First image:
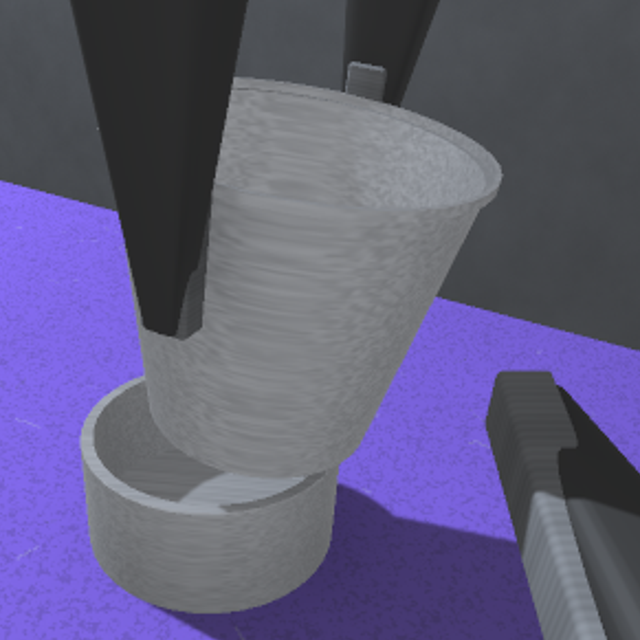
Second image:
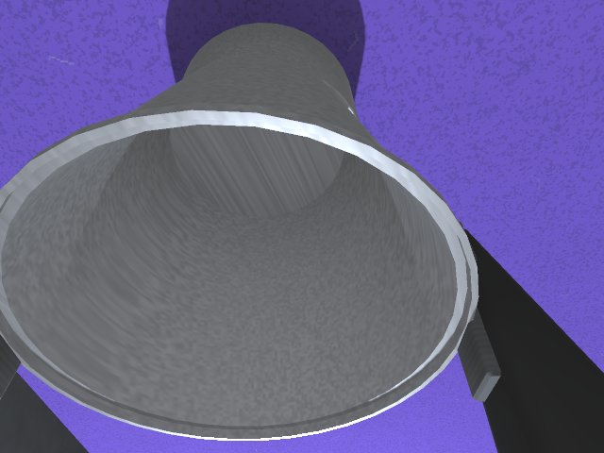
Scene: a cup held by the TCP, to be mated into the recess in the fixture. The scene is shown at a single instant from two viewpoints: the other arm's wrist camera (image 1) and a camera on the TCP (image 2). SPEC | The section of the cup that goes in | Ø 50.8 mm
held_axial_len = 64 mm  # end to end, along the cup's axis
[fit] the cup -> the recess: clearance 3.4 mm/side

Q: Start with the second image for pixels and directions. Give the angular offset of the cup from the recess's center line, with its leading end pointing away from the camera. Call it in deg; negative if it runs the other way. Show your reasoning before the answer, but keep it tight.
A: If it were straight, the cup would be seen about 34° from end-on
It's seen about 28° from end-on
Its rear end leans 34 - 28 = 6° closer to the camera, so its leading end points farther from the camera
=> 6

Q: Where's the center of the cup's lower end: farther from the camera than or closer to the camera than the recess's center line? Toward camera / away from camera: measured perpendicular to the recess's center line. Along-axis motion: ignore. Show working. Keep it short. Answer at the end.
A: The second image: leading end at (258,145), recess at (265,159)
The first image: leading end at (259,406), recess at (213,428)
Let g be the gap along the axis, d the offset away from the second image's camera, and s the offset to the right in the second image
s ≈ -2.2 mm
In the second image it looks -3.8 mm out along the axis: 0.58 g + 0.81 d + 0.01 s = -3.8
In the first image it looks 5.1 mm out along the axis: 0.82 g + 0.34 d - 0.46 s = 5.1
Solving: g = 9.8 mm, d = -11.7 mm
=> Closer

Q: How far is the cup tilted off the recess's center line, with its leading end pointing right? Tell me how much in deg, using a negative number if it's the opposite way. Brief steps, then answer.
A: Leading end at (258,145)
50 mm back along its center line: (245,270)
If it were straight, that would be at (248,288)
The difference has a component of 4.2 px left
At about 5.22 px/mm, that's 4.2 / 5.22 = 0.8 mm
Its rear end leans asin(0.8 / 50) = 1° that way, so its leading end points right
=> 1
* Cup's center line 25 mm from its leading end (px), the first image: (274,313)
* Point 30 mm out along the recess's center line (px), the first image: (214,318)
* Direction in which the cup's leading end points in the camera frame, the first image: [-0.15, 0.82, 0.55]
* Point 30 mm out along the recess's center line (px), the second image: (262,225)
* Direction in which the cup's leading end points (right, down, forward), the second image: [-0.03, -0.63, 0.78]
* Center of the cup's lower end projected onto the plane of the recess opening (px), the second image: (260,127)
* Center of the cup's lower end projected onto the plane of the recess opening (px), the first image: (257,440)

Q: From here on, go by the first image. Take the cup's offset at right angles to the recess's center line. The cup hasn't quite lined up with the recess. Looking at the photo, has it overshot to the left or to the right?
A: It has overshot to the right.

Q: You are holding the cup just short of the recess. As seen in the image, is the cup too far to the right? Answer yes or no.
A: Yes
